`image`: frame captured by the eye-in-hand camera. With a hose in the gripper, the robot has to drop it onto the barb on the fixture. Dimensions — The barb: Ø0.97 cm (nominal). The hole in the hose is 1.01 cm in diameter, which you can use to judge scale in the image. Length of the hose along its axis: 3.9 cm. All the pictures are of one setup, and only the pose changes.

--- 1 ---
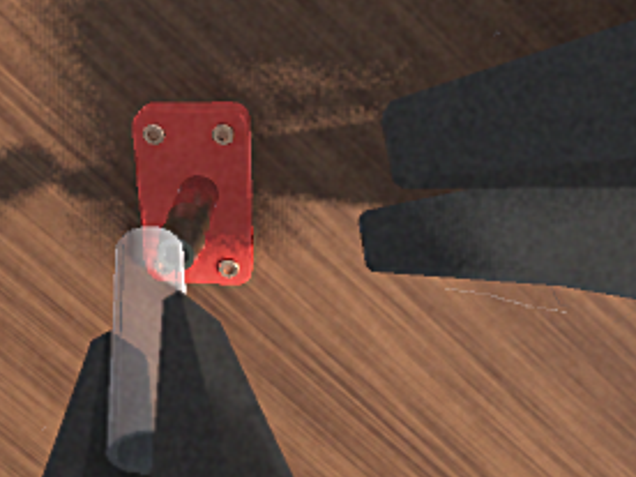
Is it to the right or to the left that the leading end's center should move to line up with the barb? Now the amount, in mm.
right, 5 mm
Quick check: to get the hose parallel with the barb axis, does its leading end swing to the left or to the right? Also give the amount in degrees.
right, 18 deg
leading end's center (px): (149, 249)

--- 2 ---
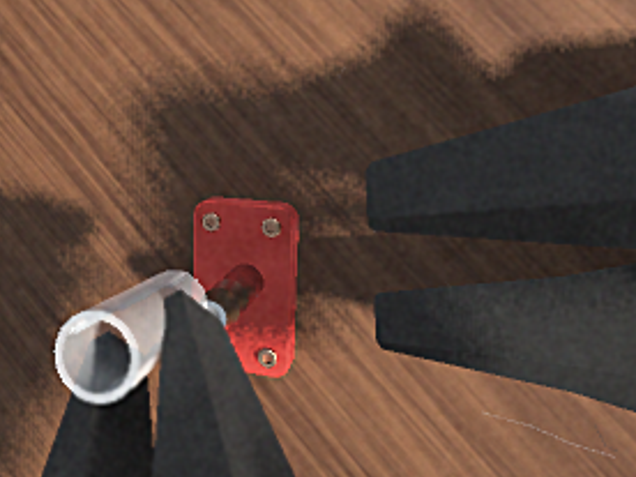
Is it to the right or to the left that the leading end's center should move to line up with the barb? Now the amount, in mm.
0 mm
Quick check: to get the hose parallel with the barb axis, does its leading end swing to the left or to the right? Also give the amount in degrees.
right, 6 deg
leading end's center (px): (176, 302)
